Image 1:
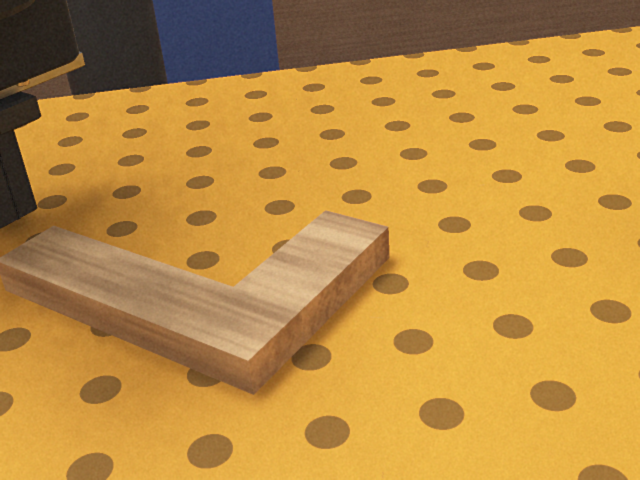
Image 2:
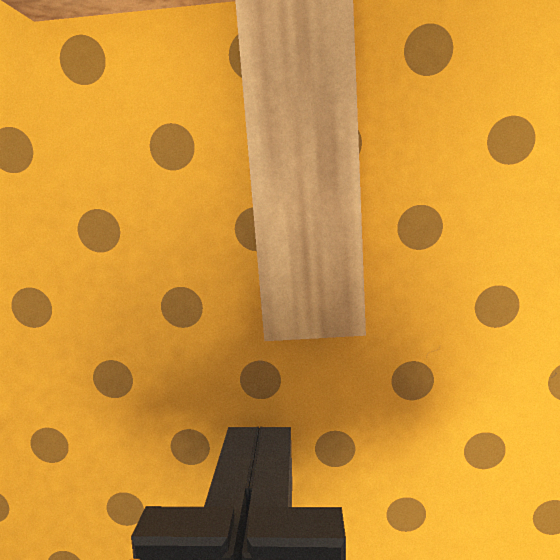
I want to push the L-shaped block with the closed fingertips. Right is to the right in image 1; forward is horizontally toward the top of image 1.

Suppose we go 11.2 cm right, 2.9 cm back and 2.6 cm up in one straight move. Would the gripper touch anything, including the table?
No.
